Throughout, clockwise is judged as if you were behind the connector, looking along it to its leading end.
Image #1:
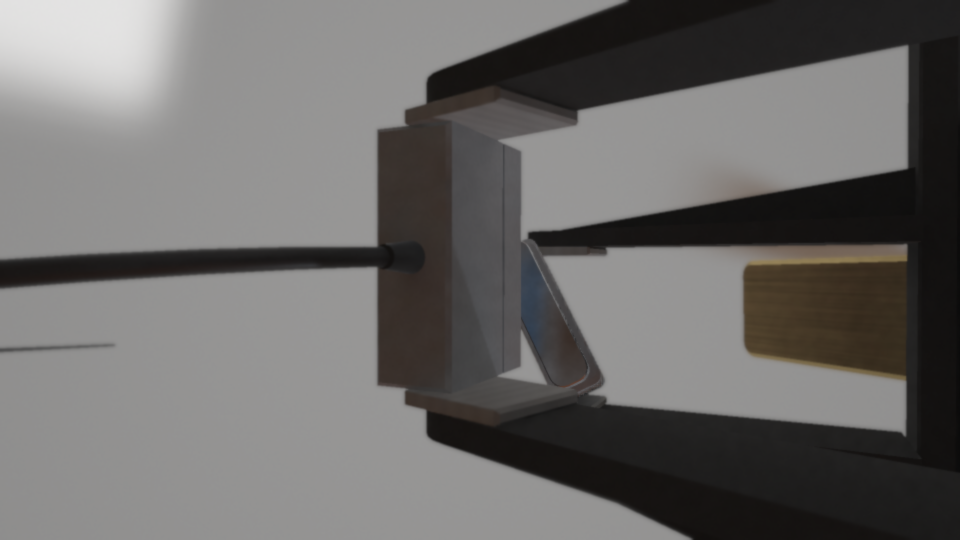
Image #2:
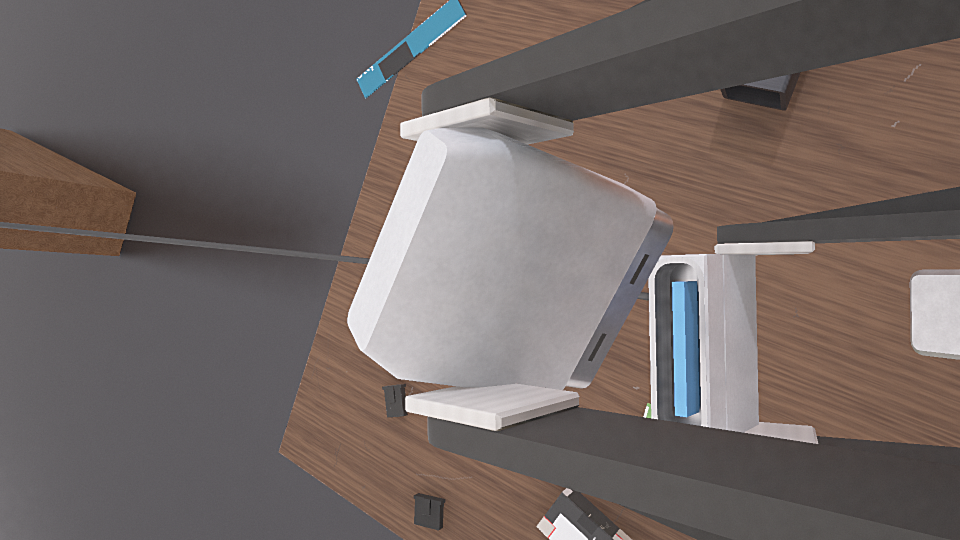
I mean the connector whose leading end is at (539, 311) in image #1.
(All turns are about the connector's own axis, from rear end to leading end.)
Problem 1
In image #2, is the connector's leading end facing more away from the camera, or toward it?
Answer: away

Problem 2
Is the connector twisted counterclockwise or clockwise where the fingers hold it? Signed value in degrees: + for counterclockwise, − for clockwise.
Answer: -28

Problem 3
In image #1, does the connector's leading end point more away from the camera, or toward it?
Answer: toward
